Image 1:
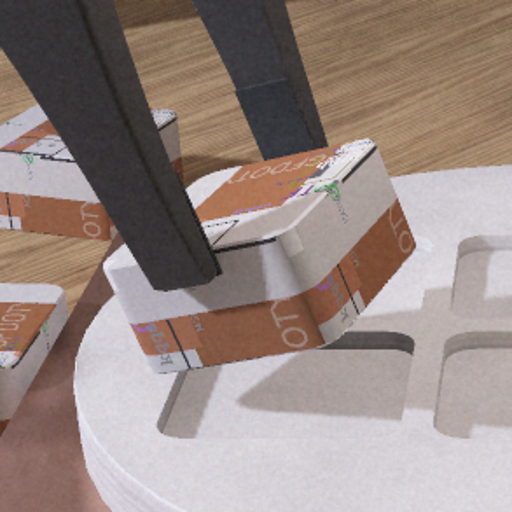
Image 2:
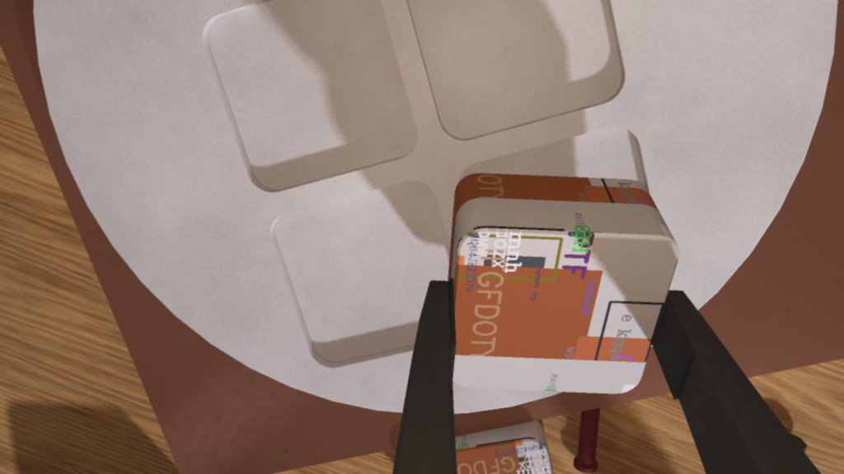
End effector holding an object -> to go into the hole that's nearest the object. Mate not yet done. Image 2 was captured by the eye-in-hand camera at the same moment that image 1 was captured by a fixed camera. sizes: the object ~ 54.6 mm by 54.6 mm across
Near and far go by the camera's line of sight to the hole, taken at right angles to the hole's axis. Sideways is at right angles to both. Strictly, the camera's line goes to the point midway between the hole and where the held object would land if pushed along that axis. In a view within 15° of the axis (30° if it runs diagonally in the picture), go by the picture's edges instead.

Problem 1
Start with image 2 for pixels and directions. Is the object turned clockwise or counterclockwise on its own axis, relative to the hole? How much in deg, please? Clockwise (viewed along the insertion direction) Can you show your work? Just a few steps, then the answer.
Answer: Across its leading end, its midline runs from x=451, y=251 to x=629, y=259
Matched to the hole, that would run from x=454, y=275 to x=631, y=234
So it's rolled about 19° clockwise
So: 19° clockwise
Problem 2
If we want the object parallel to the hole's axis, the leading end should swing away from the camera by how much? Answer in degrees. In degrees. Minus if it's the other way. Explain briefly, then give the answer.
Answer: If it were straight, the object would be seen about 18° from end-on
It's seen about 36° from end-on
Its tail end leans 36 - 18 = 18° farther from the camera, so its leading end points closer to the camera
So: 18
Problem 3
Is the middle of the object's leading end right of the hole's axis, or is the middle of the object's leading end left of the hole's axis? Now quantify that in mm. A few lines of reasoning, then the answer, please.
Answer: Leading end at x=540, y=255, hole at x=562, y=231
Gap along the axis ≈ 16.0 mm
Pushed straight in, it lands at x=536, y=240
Its miss has a component of 27.4 px left
Scale that way ≈ 3.16 px/mm
Offset = 27.4 / 3.16 = 8.7 mm
So: 8.7 mm left
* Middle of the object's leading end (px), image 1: x=287, y=307
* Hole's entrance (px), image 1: x=291, y=382
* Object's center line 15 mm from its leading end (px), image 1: x=263, y=253
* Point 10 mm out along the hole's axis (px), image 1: x=288, y=345
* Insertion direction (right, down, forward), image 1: [0.01, 0.89, 0.46]
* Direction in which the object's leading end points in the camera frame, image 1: [0.32, 0.85, 0.41]
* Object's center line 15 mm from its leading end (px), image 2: x=548, y=286
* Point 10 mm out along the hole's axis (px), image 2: x=566, y=240
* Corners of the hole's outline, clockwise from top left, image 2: x=452, y=168, x=634, y=120, x=669, y=293, x=496, y=331
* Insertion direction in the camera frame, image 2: [0.09, -0.26, 0.96]
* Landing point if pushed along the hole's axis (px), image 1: x=291, y=366
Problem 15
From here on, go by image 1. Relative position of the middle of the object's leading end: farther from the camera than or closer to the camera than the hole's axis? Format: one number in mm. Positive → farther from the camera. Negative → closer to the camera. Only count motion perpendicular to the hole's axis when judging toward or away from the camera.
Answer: 8.7
